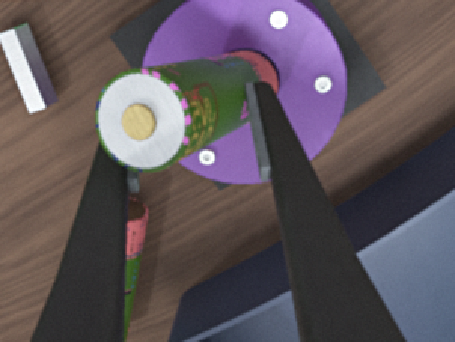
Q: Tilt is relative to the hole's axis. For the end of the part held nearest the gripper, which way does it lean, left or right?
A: left

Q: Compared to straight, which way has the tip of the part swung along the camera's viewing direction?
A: Away from the camera

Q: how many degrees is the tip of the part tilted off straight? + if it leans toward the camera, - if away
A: -7°

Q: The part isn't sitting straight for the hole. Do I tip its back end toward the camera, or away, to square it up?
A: Away
